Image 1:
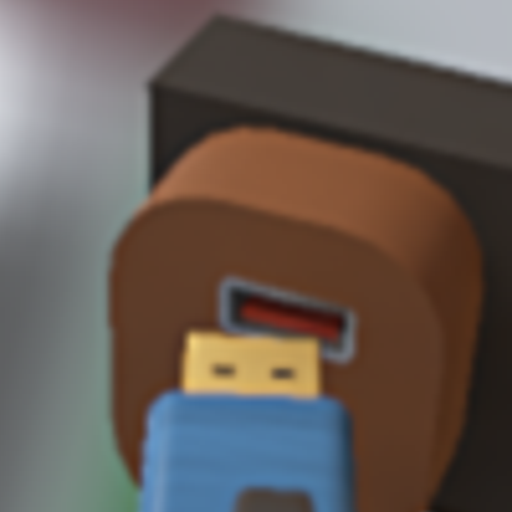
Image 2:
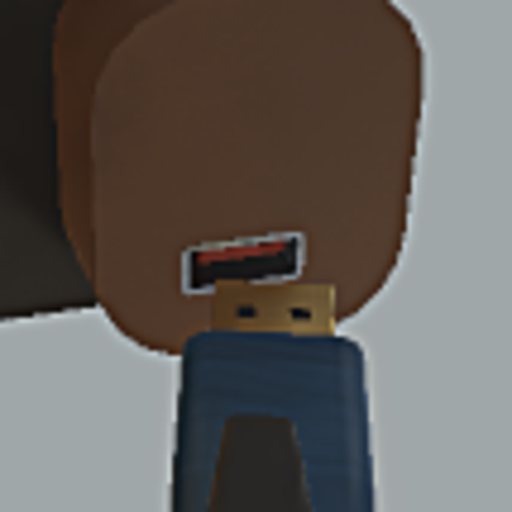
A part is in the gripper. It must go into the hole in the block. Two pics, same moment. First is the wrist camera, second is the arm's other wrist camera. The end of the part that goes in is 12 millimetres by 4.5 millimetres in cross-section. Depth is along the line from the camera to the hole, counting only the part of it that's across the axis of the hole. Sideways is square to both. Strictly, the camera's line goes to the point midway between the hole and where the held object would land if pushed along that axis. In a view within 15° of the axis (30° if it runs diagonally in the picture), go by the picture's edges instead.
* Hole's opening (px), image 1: (286, 320)
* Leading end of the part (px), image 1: (253, 356)
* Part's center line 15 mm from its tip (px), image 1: (250, 456)
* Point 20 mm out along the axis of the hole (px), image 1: (209, 436)
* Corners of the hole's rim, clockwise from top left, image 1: (228, 284), (348, 314), (344, 355), (227, 325)
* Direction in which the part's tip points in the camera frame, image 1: [-0.05, -0.67, 0.74]
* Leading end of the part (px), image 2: (272, 298)
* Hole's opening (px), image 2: (243, 263)
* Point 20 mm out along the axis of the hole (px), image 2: (310, 373)
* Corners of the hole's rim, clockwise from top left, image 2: (188, 252), (298, 236), (295, 273), (187, 290)
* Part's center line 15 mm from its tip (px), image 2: (272, 388)
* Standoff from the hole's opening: 7.1 mm
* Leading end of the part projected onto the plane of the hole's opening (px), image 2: (250, 262)
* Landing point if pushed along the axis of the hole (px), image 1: (279, 318)
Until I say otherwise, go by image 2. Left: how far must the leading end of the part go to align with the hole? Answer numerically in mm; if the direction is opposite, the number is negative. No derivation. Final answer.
0.7
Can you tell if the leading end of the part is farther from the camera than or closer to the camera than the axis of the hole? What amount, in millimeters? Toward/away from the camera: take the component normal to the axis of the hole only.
Farther, 0.3 mm
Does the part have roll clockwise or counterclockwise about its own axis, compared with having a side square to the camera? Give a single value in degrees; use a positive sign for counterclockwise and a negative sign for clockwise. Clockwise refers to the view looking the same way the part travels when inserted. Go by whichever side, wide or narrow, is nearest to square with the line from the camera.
-3
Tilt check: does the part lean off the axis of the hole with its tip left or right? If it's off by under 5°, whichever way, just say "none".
Right
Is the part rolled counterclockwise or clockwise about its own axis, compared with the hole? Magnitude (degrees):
0°
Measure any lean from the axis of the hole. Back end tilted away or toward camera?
toward
